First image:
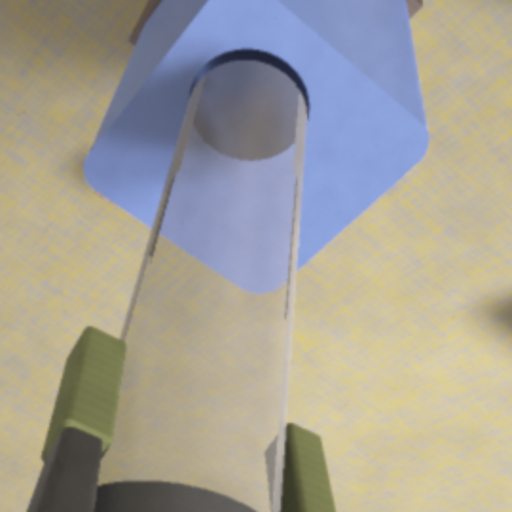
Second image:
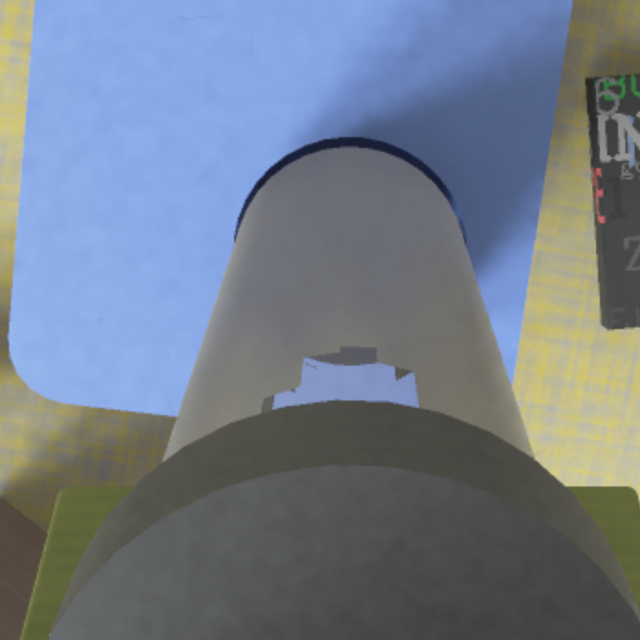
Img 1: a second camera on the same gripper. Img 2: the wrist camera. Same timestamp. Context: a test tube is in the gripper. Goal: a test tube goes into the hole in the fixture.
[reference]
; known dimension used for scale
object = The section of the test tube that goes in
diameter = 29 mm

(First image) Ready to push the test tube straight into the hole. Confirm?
Yes. It's lined up and straight, so push it straight in.
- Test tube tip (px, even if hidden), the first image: (247, 115)
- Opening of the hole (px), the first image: (248, 107)
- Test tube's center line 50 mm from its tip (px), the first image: (225, 236)
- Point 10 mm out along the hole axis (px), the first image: (245, 127)
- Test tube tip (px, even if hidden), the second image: (350, 259)
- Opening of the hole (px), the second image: (350, 253)
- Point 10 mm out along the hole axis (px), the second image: (350, 270)
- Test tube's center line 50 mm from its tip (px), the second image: (350, 362)
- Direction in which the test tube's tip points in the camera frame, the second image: [-0.05, -0.26, 0.96]
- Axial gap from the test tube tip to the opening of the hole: 4.1 mm
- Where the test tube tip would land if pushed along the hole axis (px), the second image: (350, 253)
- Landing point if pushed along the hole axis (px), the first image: (248, 107)
